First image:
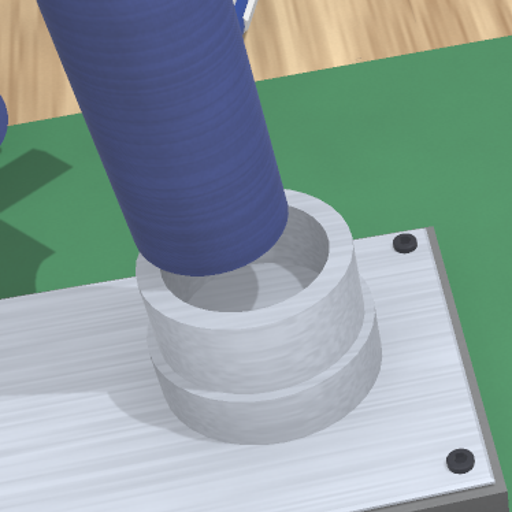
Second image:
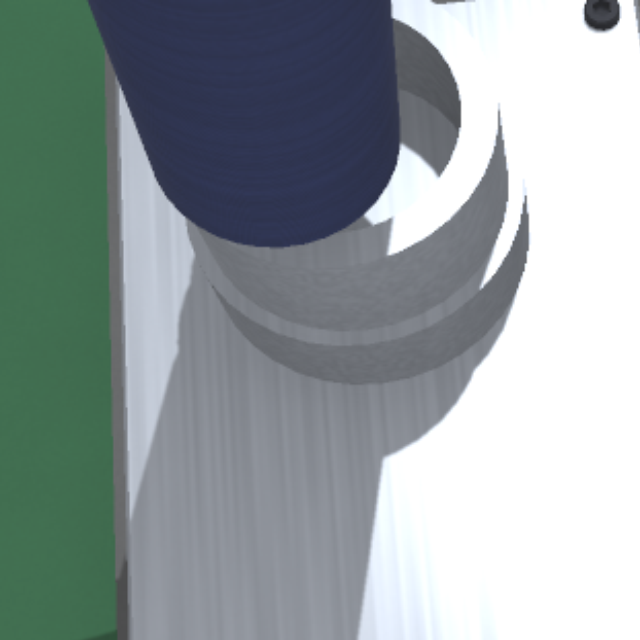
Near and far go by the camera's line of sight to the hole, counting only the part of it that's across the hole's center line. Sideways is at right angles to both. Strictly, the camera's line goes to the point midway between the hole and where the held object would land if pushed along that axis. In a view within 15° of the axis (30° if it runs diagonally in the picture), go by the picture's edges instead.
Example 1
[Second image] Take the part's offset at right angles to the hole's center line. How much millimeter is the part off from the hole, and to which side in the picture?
7 mm to the left
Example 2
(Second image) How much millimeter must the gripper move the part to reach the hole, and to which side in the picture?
7 mm to the right
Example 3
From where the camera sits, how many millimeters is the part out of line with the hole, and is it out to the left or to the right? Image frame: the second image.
7 mm, to the left
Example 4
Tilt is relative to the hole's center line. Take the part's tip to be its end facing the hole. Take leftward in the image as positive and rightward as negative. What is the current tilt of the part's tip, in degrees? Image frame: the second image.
5°
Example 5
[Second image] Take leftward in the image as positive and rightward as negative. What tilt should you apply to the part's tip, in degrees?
-5°
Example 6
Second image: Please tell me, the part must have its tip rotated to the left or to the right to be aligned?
To the right.
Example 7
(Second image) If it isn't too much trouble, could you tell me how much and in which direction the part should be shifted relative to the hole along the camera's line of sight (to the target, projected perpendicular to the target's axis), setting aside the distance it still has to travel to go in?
3 mm away from the camera
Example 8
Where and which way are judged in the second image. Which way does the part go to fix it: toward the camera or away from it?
Away from the camera, 3 mm.
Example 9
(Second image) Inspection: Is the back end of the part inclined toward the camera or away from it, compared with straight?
The back end is inclined 3° toward the camera.
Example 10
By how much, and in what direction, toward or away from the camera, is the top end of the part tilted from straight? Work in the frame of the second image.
3° toward the camera
